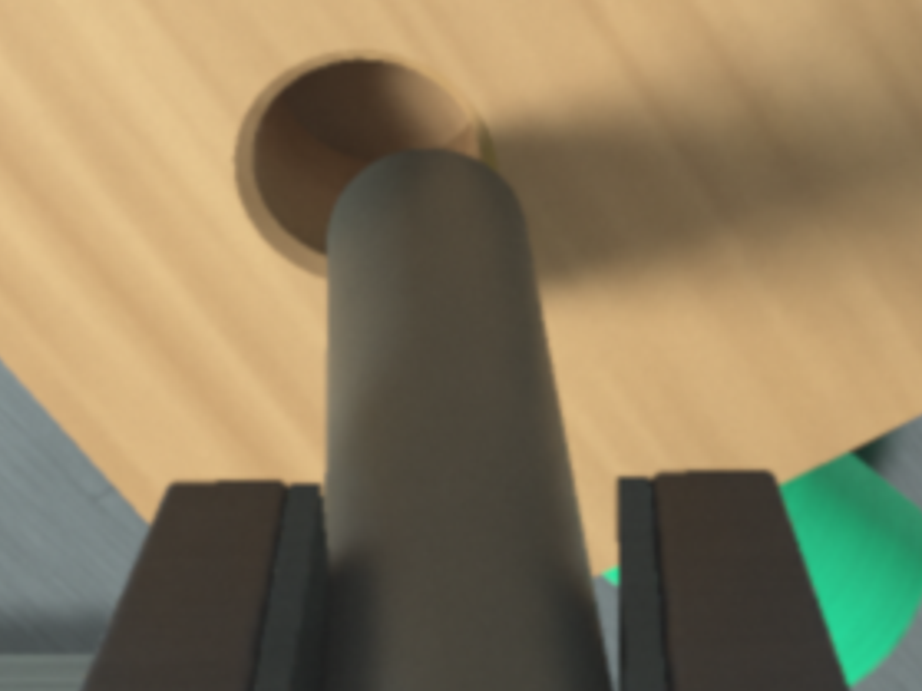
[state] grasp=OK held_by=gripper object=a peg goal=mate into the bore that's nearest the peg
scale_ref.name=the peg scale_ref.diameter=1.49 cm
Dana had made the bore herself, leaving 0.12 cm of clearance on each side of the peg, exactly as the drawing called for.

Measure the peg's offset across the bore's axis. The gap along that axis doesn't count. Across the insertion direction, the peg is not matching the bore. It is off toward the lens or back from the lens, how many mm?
Back from the lens, 3.4 mm.

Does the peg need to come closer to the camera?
Yes.

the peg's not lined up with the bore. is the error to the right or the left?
to the right

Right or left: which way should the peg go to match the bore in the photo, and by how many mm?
Left, 5.2 mm

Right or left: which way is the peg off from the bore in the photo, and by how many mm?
Right, 5.2 mm

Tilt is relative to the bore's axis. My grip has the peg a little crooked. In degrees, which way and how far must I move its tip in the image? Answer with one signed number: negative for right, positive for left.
-4°

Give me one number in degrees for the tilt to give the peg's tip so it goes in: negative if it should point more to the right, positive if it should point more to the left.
-4°

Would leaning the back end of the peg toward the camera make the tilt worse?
Yes
